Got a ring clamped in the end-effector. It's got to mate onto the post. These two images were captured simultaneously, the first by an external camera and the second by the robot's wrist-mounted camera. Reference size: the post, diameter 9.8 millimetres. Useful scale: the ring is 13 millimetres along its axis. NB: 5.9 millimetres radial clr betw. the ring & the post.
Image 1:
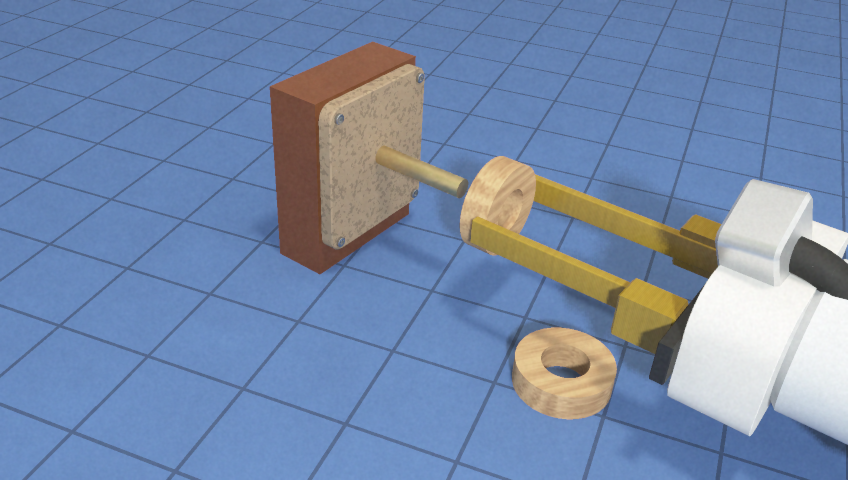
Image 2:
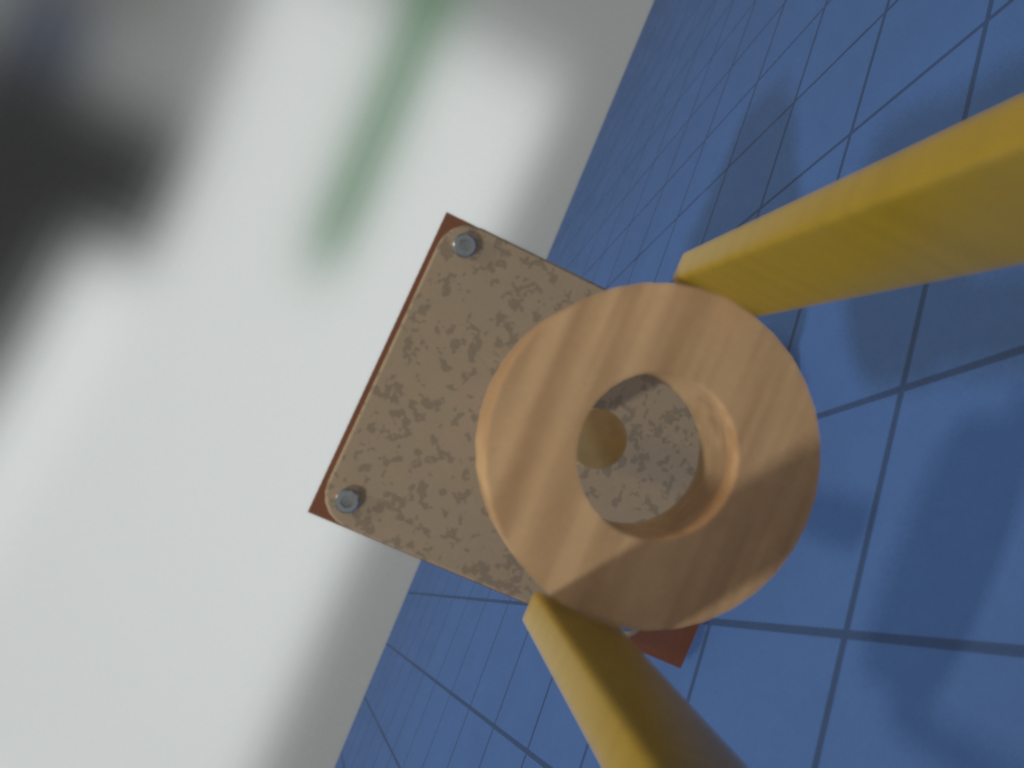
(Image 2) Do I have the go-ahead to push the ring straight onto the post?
Yes. It's lined up and straight, so push it straight on.
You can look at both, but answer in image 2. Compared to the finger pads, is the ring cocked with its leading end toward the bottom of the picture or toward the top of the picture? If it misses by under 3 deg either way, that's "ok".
ok
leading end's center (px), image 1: (486,200)
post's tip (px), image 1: (462,188)
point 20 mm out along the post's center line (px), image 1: (497,203)
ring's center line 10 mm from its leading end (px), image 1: (504,208)
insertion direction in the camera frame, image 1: [-0.80, -0.38, 0.47]
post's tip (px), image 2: (597,439)
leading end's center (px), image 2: (628,448)
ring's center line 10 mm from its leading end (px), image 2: (650,454)
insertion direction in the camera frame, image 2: [-0.15, 0.00, 0.99]
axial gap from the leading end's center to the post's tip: 13.8 mm
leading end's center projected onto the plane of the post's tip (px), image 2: (603,441)
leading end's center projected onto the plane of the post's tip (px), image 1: (462,190)
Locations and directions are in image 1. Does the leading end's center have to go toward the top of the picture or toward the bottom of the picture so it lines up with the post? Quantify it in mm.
up, 0.9 mm
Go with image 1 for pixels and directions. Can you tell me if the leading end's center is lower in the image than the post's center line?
yes
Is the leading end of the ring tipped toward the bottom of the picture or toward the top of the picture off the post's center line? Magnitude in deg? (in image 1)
0 deg
